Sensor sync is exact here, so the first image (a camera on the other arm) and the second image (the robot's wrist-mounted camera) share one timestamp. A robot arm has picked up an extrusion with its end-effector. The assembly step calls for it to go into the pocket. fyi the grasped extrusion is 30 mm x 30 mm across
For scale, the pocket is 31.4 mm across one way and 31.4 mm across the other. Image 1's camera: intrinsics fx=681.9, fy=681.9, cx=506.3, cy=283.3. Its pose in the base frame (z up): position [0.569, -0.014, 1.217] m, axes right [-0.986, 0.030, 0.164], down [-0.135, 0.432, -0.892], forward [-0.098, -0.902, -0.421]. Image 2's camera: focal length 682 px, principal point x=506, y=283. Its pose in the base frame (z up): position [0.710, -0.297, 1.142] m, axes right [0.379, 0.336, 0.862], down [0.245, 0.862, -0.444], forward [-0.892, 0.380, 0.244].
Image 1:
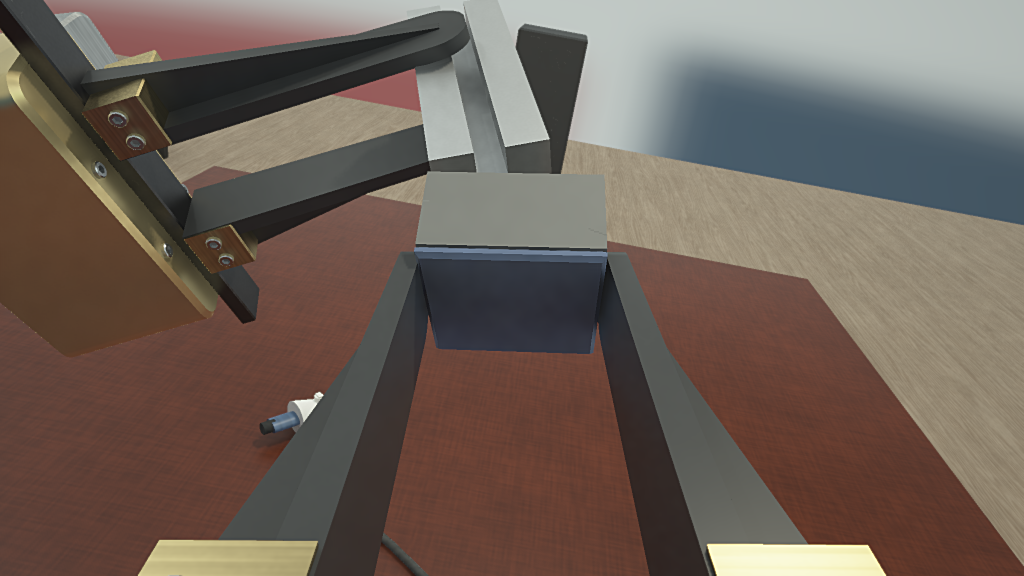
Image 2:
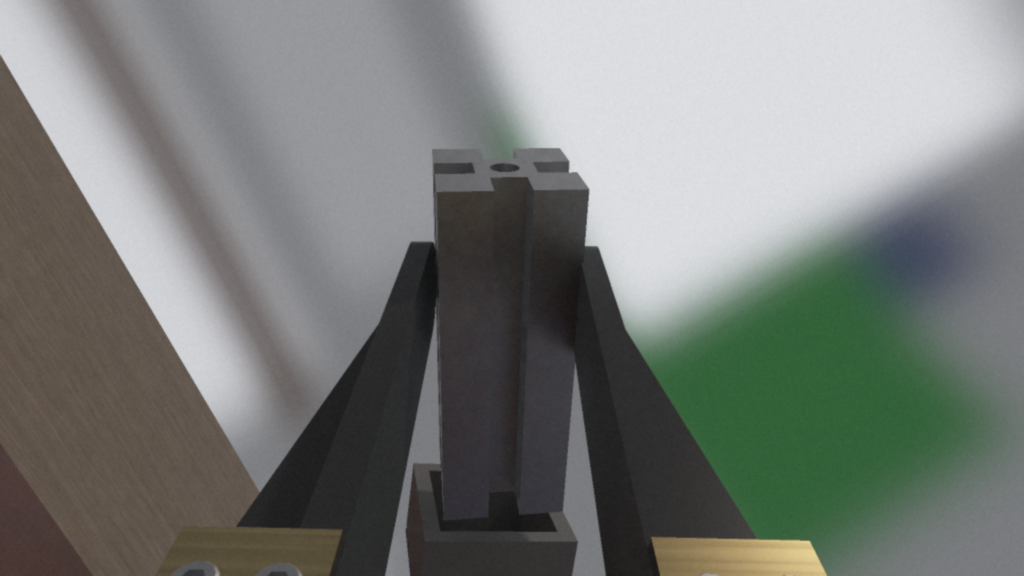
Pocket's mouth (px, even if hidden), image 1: x=516, y=229
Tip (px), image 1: x=495, y=197
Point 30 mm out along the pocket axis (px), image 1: x=522, y=145
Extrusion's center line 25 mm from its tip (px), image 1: x=482, y=143
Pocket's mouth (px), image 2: x=489, y=499
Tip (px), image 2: x=497, y=474
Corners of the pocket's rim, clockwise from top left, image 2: x=428, y=470, x=530, y=473, x=557, y=531, x=440, y=531
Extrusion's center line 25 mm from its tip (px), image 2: x=499, y=398
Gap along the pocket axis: 11 mm
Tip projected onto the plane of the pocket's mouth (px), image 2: x=491, y=511
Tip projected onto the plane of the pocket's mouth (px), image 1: x=493, y=230
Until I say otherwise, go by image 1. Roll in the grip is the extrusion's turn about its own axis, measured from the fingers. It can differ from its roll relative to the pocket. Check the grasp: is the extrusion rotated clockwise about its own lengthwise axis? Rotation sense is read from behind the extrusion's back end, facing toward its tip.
No
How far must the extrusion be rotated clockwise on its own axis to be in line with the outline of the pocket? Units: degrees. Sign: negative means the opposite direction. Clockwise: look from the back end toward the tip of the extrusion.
-3
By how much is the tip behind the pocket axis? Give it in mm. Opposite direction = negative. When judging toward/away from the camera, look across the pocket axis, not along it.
1
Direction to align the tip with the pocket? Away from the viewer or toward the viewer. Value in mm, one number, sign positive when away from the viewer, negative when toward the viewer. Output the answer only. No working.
-1
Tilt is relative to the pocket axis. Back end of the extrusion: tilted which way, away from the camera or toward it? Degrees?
Away from the camera, 10°
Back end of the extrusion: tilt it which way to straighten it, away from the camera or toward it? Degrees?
Toward the camera, 10°
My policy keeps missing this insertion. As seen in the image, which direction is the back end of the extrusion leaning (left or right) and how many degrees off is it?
Left, 12 degrees
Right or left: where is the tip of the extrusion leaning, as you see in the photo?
right
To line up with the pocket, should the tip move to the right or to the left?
Right
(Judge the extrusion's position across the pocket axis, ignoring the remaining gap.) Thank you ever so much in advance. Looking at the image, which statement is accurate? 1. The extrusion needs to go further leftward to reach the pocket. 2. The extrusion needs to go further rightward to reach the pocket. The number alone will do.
2
